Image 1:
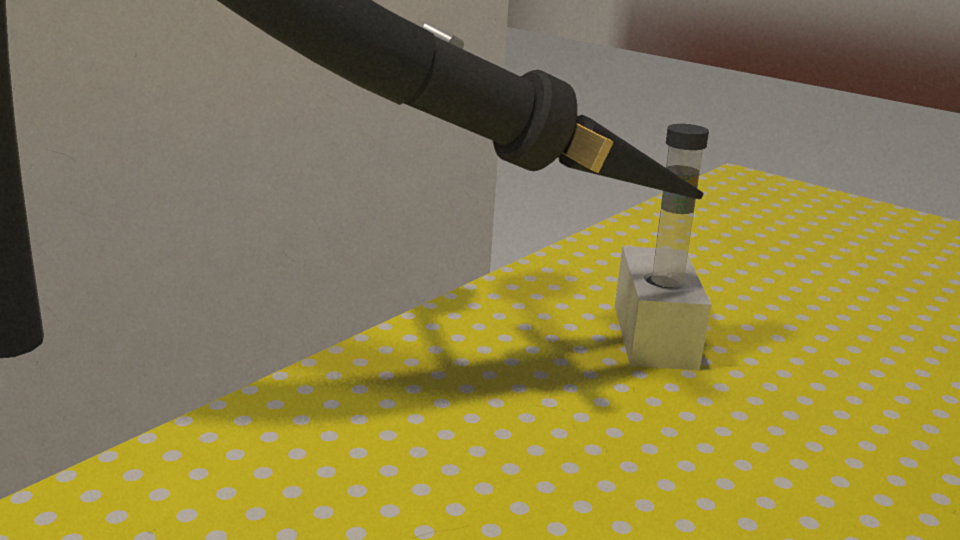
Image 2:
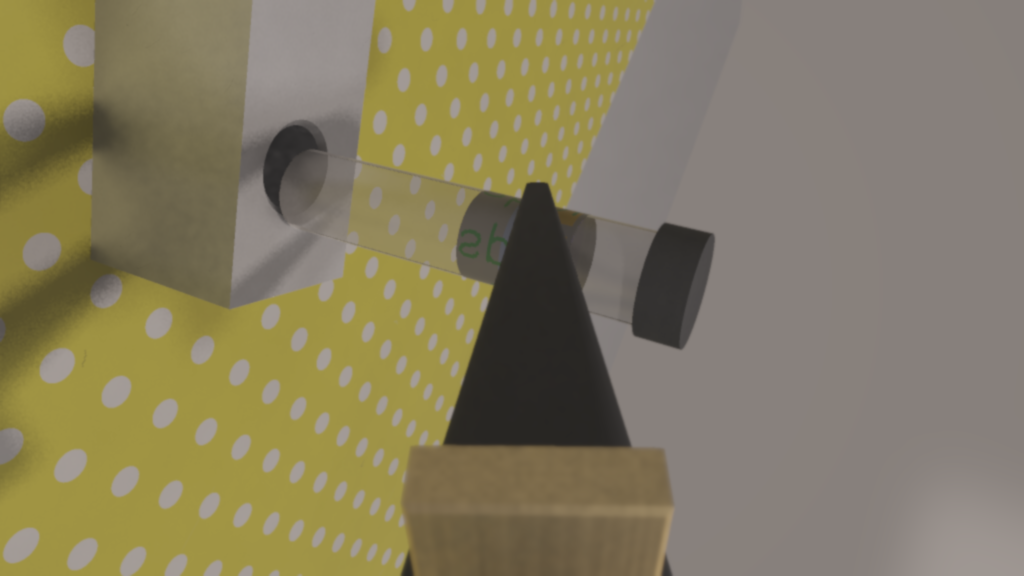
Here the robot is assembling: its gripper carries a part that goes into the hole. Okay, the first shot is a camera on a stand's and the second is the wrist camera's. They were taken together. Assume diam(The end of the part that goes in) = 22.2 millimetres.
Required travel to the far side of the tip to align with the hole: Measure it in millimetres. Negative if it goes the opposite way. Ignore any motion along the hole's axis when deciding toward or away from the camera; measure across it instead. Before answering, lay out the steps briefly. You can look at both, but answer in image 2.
Image 2: tip at x=304, y=189, hole at x=297, y=168
Image 1: tip at x=667, y=281, hole at x=662, y=279
Let g be the gap along the axis, d the offset away from image 2's camera, and s the offset downward in image 2
s ≈ 4.8 mm
In image 2 it looks 3.1 mm out along the axis: 0.79 g + 0.61 d - 0.01 s = 3.1
In image 1 it looks 3.5 mm across the axis (right is positive): 1.0 d = 3.5
Solving: g = 1.3 mm, d = 3.5 mm
Answer: -3.5
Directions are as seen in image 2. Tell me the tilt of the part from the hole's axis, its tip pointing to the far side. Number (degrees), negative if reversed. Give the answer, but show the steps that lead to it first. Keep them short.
Tip at x=304, y=189
50 mm back along its center line: x=464, y=230
If it were straight, that would be at x=465, y=233
The difference has a component of 1.5 px to the near side
At about 1.66 px/mm, that's 1.5 / 1.66 = 0.9 mm
Its tail end leans asin(0.9 / 50) = 1° that way, so its tip points to the far side
Answer: 1
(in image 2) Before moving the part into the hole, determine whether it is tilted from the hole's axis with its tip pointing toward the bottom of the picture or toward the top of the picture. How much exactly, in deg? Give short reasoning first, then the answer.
Tip at x=304, y=189
50 mm back along its center line: x=464, y=230
If it were straight, that would be at x=465, y=233
The difference has a component of 1.9 px toward the top of the picture
At about 4.0 px/mm, that's 1.9 / 4.0 = 0.5 mm
Its tail end leans asin(0.5 / 50) = 1° that way, so its tip points toward the bottom of the picture
Answer: 1 deg down
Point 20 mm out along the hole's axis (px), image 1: x=666, y=253
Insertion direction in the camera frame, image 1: [-0.06, 0.91, 0.41]
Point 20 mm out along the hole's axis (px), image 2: x=358, y=184
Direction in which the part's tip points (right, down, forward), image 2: [-0.90, -0.26, 0.35]
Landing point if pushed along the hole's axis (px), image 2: x=301, y=188
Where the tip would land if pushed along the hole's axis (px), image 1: x=667, y=283
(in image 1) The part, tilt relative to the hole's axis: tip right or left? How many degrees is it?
1 deg right
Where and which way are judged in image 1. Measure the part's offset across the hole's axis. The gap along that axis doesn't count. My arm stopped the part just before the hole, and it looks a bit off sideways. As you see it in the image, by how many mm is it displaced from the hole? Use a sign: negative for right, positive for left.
-3.5 mm
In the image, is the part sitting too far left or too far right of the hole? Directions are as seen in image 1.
Right
